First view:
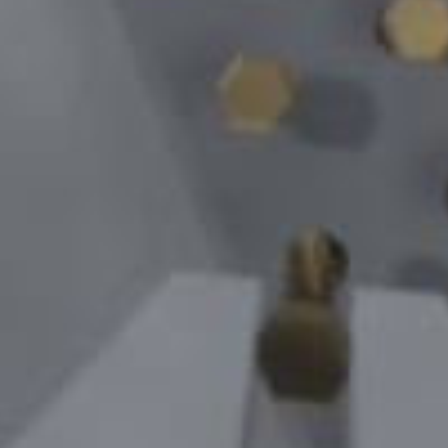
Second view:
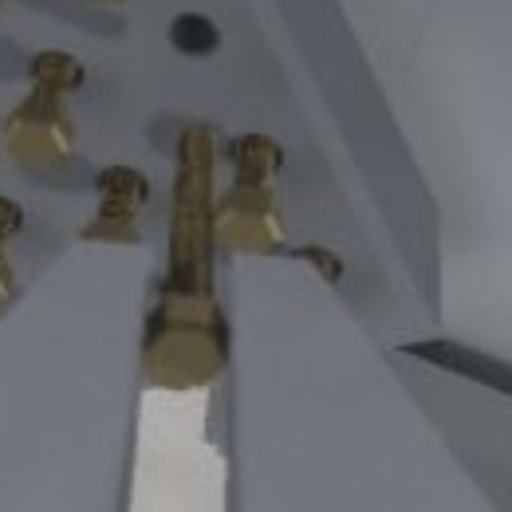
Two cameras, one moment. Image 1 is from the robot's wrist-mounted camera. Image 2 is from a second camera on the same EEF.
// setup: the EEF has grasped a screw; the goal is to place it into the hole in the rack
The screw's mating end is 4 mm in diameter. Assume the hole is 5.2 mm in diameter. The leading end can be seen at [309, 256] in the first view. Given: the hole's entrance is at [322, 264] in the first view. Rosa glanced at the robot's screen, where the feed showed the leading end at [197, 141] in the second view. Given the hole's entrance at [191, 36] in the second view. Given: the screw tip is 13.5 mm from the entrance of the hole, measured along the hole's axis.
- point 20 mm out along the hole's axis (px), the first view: [340, 287]
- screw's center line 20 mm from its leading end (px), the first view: [306, 321]
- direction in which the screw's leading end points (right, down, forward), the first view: [0.11, 0.03, 0.99]
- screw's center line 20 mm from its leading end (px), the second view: [190, 274]
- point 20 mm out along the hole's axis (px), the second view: [167, 171]
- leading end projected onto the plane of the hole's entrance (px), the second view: [211, 52]
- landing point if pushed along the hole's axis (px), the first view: [300, 243]
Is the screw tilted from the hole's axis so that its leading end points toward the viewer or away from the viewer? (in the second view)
away
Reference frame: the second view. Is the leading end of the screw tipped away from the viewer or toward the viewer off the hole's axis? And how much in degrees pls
9 degrees away
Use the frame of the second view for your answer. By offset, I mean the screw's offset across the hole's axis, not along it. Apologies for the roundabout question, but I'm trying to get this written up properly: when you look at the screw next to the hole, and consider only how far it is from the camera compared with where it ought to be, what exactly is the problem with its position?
It's too far from the camera
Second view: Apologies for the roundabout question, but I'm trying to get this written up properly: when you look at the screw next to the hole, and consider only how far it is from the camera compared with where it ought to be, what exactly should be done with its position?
Move it closer to the camera
